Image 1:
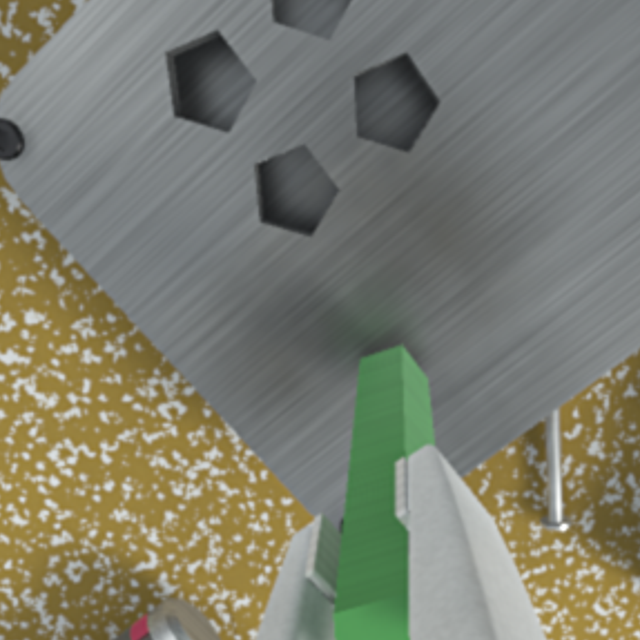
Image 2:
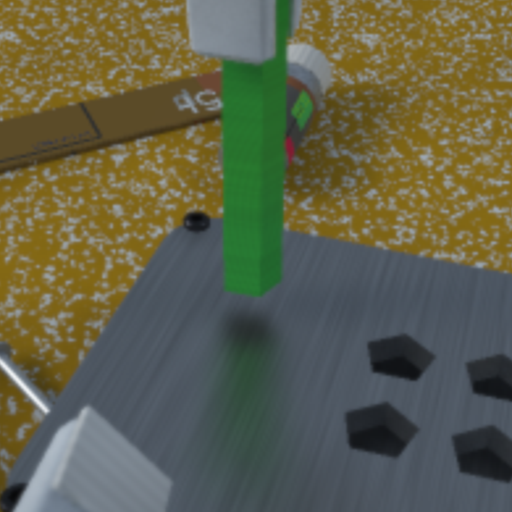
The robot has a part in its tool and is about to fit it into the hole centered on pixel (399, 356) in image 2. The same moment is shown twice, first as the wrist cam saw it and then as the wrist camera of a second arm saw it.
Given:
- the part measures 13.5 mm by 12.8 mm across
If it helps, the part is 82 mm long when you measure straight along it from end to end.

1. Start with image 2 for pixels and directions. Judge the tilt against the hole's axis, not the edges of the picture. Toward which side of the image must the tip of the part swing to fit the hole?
Left

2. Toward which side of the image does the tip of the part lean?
Right

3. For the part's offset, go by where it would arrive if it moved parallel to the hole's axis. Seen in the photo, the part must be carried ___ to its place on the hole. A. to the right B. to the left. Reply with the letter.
A

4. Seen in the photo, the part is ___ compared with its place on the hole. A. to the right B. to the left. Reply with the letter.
B

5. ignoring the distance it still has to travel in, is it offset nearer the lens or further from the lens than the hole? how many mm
further from the lens, 13.3 mm

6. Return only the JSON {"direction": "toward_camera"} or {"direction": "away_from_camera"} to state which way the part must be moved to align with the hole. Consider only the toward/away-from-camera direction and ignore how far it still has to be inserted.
{"direction": "toward_camera"}

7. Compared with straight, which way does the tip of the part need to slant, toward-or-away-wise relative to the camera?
Away from the camera
